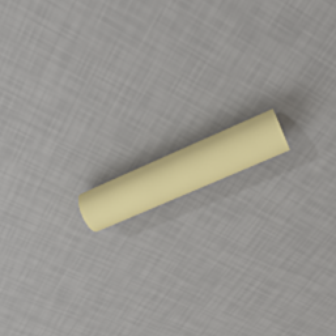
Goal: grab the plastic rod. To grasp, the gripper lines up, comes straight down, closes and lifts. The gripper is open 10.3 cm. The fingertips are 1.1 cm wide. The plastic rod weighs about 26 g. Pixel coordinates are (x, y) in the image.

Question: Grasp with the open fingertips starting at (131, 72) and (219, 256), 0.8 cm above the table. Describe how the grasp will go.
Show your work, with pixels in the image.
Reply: Way in: clear.
The fingers overlap it by 1.1 cm from their tips.
Width at the pads: 1.9 cm
Once gripped, the pads press on it head-on.
Weight: about 26 g
Center of mass: (181, 172), 0.1 cm horizontally from the middle of where it's gripped
The pads can hold that.
Answer: It's held firmly, and lifts cleanly.
